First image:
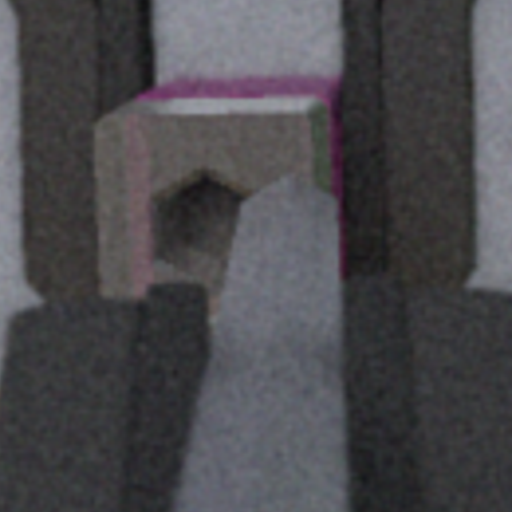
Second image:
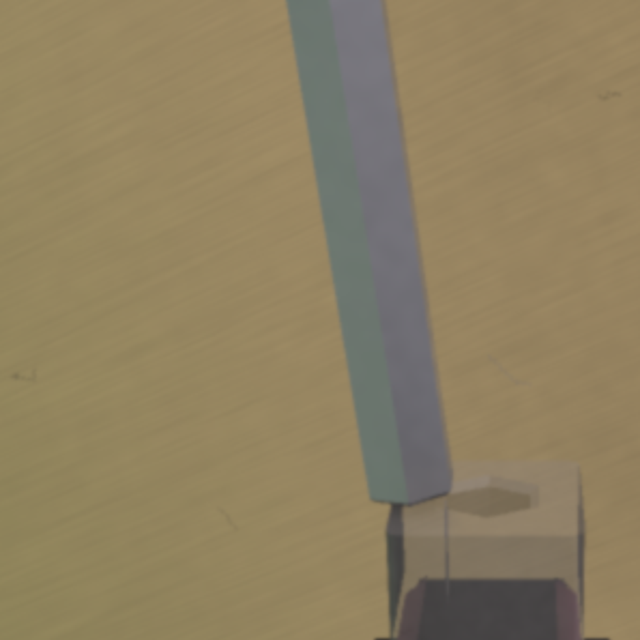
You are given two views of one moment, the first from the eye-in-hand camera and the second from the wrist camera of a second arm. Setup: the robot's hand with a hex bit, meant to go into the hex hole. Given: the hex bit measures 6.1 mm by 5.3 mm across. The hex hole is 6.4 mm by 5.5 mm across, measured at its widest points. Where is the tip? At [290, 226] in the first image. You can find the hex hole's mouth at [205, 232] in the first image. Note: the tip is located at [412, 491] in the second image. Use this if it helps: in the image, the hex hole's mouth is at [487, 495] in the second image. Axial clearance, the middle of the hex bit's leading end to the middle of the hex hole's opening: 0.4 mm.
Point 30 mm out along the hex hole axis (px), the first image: [102, 332]
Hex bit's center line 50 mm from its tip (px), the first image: [273, 423]
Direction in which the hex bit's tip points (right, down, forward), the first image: [0.02, -0.10, 0.99]
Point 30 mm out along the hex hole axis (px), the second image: [482, 6]
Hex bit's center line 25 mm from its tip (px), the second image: [351, 93]
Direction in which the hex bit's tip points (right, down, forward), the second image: [0.11, 0.91, 0.40]
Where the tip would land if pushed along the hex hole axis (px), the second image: [413, 497]
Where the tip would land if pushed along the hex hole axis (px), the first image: [291, 225]
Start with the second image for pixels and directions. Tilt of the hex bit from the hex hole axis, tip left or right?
Right
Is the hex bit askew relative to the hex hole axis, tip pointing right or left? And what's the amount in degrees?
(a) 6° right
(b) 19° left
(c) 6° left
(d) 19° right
a
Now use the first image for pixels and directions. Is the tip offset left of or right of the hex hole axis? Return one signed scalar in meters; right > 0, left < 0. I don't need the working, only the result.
0.005
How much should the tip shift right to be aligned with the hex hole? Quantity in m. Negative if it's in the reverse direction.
-0.005
